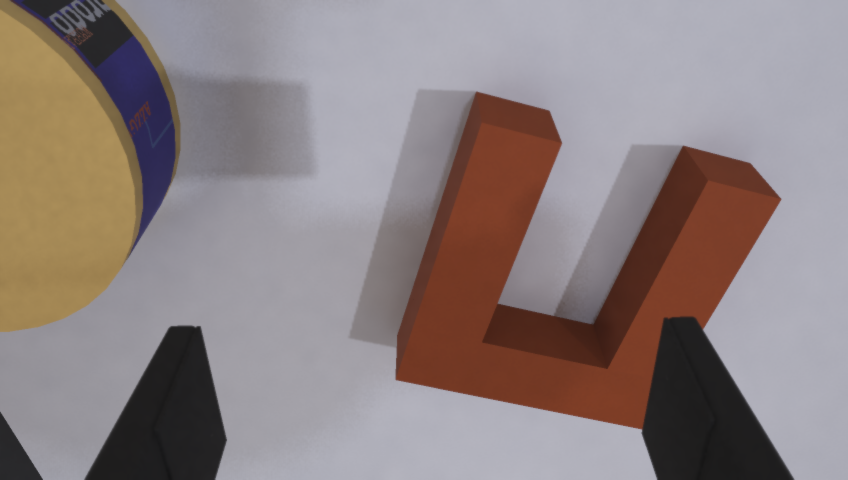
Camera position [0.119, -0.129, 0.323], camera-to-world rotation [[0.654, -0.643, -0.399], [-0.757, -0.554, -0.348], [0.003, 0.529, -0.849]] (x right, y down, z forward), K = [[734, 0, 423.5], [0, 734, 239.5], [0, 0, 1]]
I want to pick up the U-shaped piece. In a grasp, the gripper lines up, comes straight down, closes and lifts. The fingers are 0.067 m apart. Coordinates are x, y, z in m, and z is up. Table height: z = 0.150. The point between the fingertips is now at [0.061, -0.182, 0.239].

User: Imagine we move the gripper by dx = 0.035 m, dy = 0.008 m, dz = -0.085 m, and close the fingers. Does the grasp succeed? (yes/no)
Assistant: no
